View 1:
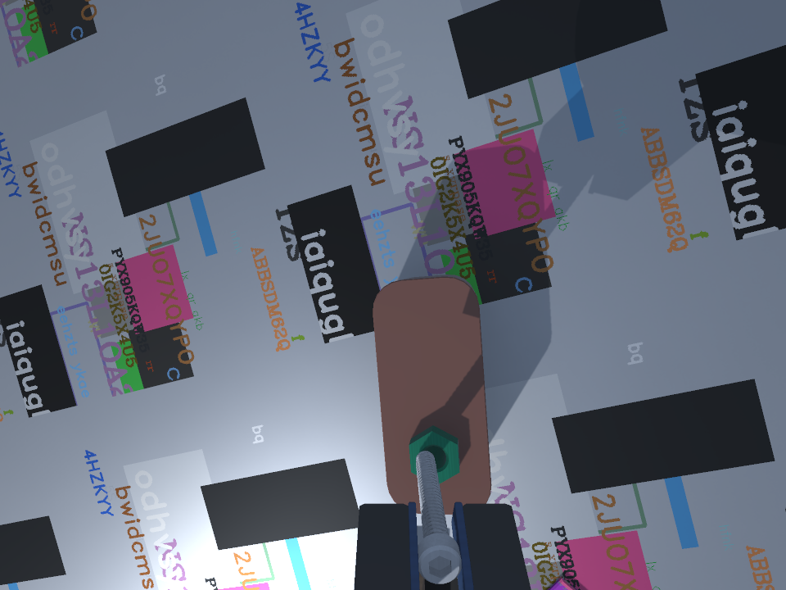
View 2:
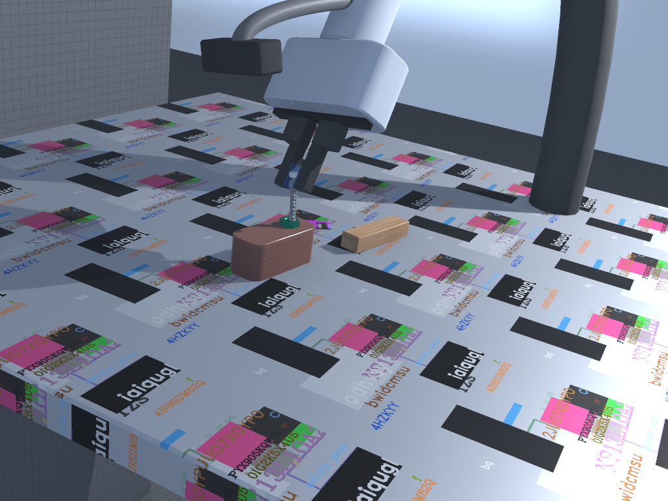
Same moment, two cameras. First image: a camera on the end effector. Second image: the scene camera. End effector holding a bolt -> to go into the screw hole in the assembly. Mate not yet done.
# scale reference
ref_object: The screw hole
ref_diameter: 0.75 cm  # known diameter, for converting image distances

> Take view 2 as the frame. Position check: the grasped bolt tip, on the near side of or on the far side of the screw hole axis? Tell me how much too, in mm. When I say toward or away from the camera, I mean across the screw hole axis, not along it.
1.8 mm to the near side
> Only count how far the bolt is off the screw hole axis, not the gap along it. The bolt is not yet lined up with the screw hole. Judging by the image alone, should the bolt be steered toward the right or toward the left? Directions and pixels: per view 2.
Toward the left
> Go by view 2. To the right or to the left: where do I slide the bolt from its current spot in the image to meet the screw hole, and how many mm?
To the left, 2.0 mm
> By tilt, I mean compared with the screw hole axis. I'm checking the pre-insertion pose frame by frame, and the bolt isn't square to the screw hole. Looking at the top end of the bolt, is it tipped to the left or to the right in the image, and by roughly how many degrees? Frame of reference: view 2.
To the left, about 3°
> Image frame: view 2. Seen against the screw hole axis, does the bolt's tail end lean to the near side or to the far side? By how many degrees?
10 degrees to the far side
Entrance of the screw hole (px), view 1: (434, 458)
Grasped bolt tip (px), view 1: (425, 459)
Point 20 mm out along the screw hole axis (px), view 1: (428, 494)
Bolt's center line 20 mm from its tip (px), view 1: (431, 502)
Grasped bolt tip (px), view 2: (292, 220)
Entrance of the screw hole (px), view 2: (289, 219)
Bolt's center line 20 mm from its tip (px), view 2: (293, 196)
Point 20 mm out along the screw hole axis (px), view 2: (292, 197)
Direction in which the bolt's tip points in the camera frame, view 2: [-0.07, 0.97, 0.23]
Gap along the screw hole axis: 0.7 mm
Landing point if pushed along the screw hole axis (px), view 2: (292, 220)
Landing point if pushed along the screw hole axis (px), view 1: (425, 458)
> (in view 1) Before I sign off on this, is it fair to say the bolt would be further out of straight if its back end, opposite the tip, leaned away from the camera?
Yes
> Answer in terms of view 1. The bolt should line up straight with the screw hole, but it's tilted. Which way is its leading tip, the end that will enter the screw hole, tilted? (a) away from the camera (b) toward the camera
b
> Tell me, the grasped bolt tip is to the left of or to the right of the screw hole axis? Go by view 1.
Left
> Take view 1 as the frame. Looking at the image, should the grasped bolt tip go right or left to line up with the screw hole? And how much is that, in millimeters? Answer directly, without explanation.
2.7 mm right
